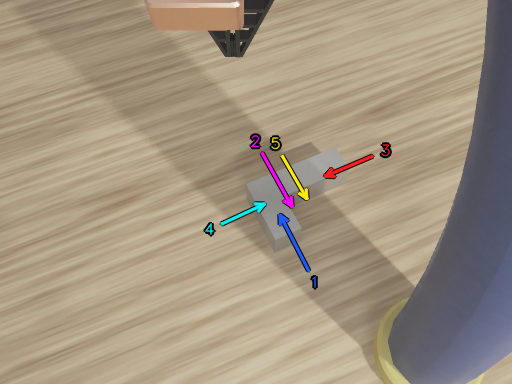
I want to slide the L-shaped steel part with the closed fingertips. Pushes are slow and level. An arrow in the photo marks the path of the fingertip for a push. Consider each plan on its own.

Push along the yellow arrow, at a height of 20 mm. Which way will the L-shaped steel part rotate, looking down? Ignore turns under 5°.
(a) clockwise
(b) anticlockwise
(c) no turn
a

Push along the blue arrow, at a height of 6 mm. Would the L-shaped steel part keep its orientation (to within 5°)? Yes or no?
No
